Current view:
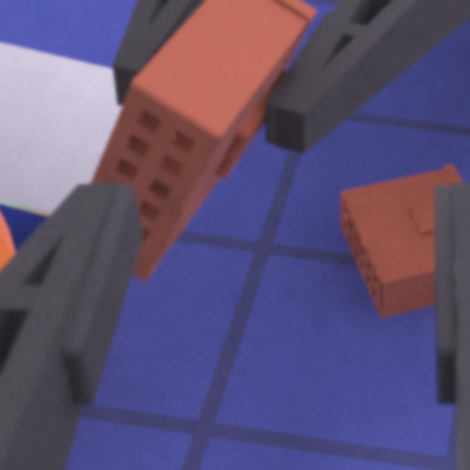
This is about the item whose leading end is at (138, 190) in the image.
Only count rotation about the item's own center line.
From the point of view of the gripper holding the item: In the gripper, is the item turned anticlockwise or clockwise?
anticlockwise
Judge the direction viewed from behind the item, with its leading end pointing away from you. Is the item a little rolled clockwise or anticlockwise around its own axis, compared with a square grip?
anticlockwise
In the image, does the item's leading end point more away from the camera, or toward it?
toward
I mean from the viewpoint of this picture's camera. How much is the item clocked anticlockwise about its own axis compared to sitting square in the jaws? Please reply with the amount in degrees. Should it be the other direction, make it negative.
-22
